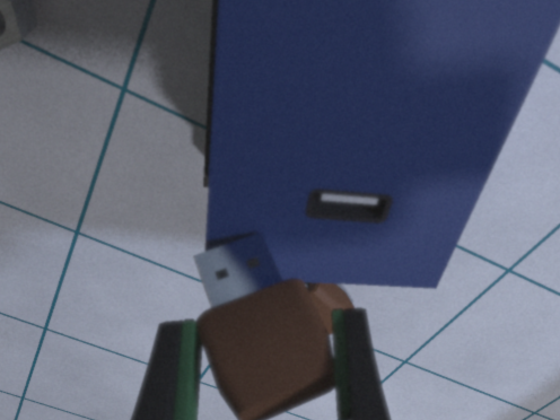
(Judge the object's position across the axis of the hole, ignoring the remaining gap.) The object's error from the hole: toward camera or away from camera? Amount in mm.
Away from camera, 7.5 mm.
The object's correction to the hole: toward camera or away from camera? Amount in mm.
Toward camera, 7.5 mm.
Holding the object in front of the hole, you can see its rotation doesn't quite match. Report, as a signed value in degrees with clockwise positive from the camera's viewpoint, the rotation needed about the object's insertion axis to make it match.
+13 degrees
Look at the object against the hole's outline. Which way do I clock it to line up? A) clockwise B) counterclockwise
A
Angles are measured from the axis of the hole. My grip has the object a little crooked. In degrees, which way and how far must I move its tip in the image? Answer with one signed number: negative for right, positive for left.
-19°
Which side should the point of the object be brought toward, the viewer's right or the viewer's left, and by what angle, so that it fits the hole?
The viewer's right, 19°
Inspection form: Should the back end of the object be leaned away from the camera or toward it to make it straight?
The back end should be leaned 5° toward the camera.
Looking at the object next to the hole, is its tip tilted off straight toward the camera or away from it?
Its tip is tilted off toward the camera.
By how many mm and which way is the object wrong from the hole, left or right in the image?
20.5 mm left
